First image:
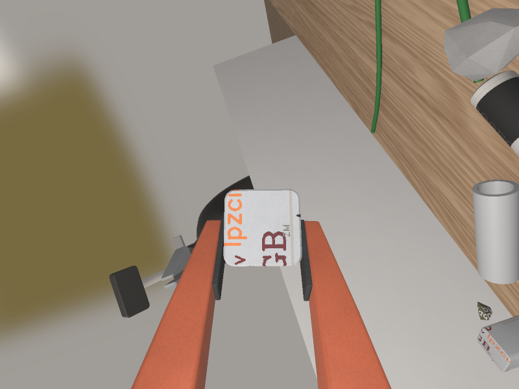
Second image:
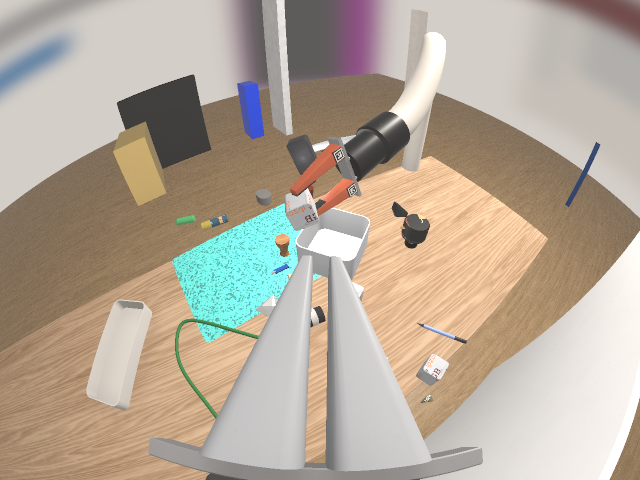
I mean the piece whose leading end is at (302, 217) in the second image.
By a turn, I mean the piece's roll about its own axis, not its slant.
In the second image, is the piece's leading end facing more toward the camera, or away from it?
Toward
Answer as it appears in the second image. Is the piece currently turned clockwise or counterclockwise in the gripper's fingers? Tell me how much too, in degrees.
1° clockwise
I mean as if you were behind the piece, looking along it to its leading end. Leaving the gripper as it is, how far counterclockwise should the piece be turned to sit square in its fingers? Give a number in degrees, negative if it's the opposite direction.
-1
